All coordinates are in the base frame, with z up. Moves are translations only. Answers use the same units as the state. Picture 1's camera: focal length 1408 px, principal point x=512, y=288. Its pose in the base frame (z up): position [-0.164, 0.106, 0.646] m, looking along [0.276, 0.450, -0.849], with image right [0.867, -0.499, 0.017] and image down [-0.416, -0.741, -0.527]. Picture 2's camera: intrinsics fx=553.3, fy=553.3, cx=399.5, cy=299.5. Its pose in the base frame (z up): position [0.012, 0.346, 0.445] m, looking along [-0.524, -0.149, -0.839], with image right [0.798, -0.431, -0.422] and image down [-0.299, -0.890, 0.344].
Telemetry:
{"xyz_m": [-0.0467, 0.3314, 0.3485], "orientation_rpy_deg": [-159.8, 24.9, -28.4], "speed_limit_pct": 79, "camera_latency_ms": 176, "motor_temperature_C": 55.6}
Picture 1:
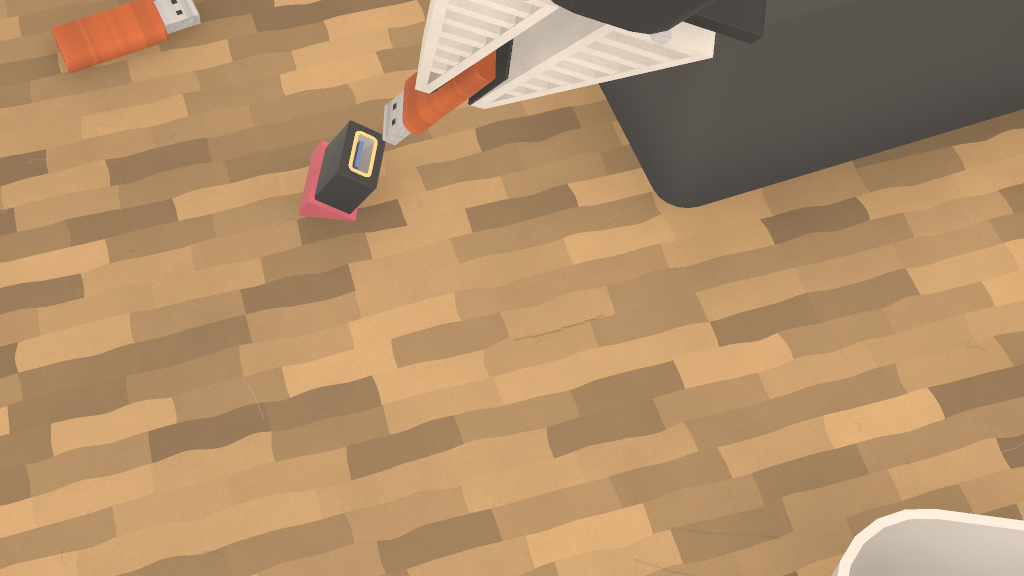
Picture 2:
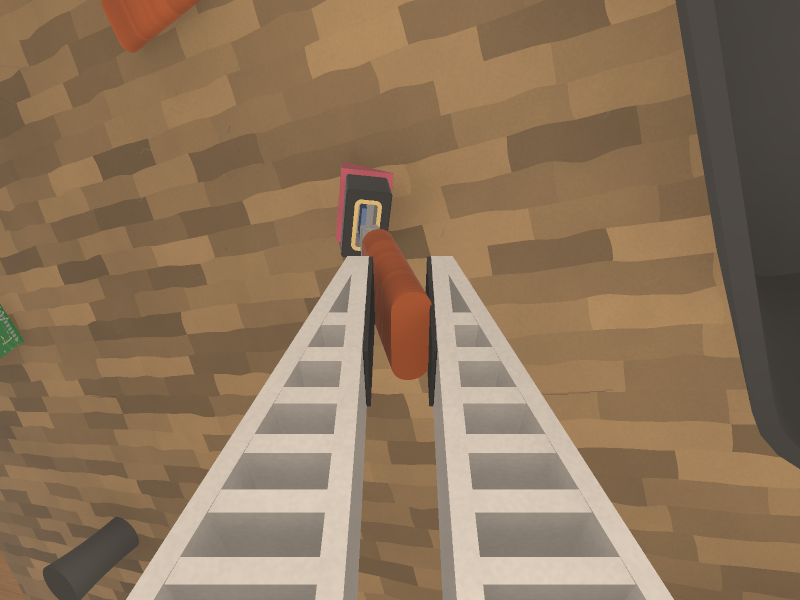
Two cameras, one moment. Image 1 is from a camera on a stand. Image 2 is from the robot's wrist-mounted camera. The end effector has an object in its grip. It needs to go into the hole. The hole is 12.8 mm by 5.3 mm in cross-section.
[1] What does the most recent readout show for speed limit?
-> 79%
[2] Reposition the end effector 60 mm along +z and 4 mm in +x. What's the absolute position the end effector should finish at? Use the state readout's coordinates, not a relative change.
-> [-0.0427, 0.3314, 0.4085]
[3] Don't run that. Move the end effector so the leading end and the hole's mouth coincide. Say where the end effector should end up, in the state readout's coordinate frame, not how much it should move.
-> [-0.0538, 0.3364, 0.3340]
